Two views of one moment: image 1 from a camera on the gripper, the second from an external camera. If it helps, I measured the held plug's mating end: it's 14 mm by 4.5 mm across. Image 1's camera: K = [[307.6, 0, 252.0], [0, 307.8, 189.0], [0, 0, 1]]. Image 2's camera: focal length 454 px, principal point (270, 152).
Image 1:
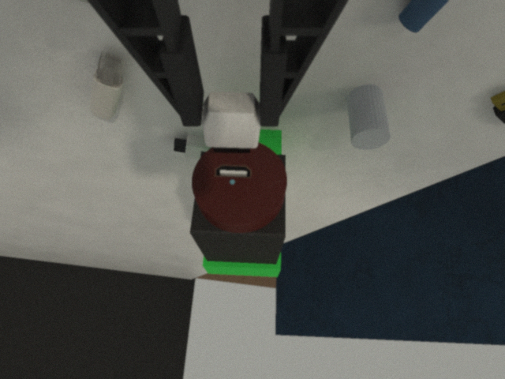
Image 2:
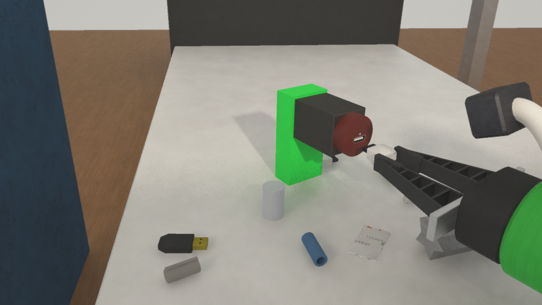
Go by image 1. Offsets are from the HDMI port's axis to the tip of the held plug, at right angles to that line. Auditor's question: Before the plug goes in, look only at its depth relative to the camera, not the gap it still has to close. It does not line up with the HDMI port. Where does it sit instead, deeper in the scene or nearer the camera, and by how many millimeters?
Deeper in the scene, 4.6 mm
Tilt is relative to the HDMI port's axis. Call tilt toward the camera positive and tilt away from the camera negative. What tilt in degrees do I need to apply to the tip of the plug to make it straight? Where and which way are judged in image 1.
+4°
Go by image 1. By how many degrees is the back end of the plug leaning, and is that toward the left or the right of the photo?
3°, toward the right.
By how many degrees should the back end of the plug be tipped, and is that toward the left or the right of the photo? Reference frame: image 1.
3°, toward the left.
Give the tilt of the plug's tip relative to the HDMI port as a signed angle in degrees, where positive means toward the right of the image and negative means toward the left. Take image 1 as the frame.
-3°
